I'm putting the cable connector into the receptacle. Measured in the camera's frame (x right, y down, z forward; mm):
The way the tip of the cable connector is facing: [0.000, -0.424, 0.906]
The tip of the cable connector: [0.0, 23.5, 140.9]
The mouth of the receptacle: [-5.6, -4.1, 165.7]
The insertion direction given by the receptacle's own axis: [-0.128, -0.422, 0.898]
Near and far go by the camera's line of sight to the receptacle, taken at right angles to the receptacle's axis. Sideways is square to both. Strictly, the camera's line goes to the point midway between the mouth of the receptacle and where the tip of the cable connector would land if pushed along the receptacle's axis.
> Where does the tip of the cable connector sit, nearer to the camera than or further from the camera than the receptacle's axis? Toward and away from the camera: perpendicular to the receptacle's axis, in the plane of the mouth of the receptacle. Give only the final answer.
Further
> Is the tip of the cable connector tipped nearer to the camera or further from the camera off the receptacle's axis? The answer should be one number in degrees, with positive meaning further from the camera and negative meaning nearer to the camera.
1
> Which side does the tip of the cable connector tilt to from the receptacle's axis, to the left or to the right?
Right
